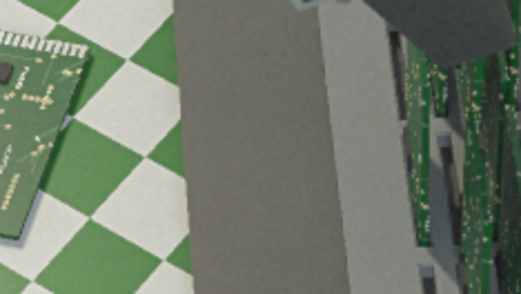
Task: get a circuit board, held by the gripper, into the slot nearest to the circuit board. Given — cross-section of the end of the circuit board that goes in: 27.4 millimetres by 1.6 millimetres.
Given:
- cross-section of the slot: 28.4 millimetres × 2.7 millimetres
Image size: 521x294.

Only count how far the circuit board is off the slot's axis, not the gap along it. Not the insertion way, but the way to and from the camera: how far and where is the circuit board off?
1 mm too close to the camera
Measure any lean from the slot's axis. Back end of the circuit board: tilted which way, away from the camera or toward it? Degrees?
Toward the camera, 3.4°
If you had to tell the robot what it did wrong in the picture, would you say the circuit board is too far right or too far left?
I'd say it's too far right.
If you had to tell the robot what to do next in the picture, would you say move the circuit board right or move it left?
I'd say move it left.
